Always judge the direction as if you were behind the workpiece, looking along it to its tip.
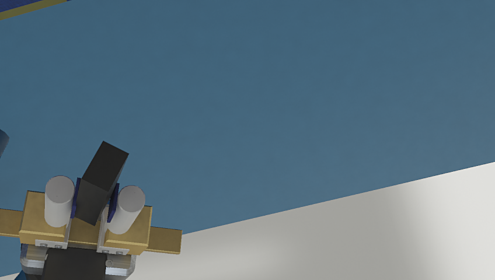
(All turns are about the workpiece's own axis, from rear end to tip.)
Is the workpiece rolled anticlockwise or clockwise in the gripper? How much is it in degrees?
Anticlockwise, 19.4°
